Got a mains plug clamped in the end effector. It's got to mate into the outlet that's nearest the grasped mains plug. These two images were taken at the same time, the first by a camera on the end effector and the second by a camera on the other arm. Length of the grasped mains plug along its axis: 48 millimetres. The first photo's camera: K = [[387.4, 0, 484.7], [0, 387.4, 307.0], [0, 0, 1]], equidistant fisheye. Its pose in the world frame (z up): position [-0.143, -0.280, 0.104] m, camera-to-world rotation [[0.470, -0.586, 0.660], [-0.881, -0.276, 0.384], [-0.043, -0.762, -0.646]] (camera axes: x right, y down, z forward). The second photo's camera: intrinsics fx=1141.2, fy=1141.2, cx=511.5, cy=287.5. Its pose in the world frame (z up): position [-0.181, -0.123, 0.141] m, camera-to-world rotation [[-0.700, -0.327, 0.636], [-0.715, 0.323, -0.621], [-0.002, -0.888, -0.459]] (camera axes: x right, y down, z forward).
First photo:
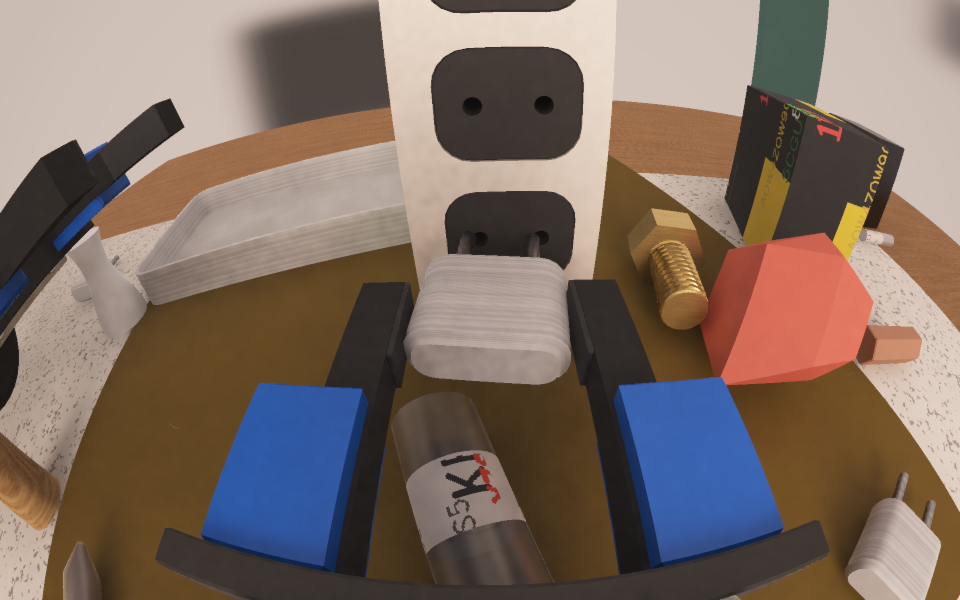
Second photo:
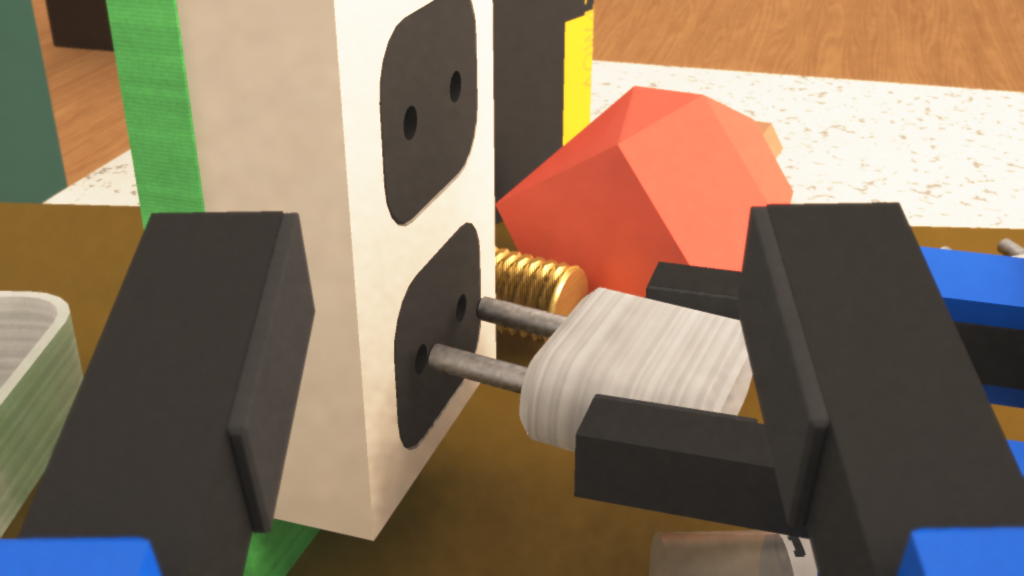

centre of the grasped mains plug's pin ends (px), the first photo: (500, 237)
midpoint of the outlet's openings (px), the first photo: (510, 238)
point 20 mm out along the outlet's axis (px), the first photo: (513, 275)
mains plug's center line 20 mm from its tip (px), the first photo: (495, 279)
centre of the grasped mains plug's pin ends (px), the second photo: (456, 330)
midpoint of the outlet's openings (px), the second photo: (442, 332)
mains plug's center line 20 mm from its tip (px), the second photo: (566, 359)
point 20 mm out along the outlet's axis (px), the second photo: (551, 351)
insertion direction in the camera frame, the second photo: [-0.95, -0.14, 0.28]
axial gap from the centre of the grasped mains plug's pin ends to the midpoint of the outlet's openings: 4.0 mm
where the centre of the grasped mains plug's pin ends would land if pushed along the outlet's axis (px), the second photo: (434, 326)
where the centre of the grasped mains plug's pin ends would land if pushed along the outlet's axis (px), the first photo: (500, 230)
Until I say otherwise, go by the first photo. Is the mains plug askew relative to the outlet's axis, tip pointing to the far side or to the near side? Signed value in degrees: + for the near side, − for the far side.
3
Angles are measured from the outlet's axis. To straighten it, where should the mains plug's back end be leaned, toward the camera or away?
It should be leaned toward the camera.
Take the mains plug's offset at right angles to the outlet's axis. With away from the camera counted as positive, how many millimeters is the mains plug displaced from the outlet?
-3.0 mm
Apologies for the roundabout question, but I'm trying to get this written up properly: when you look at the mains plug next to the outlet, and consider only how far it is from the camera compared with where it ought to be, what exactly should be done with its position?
Move it farther from the camera
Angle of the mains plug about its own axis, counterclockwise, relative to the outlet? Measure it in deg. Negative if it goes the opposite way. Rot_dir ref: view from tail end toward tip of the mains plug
-1
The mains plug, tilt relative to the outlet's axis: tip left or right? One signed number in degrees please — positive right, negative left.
5
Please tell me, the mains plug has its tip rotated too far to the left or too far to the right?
Too far to the right.
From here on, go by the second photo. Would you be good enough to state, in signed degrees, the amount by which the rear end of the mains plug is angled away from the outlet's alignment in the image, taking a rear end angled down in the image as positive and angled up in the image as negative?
+5°
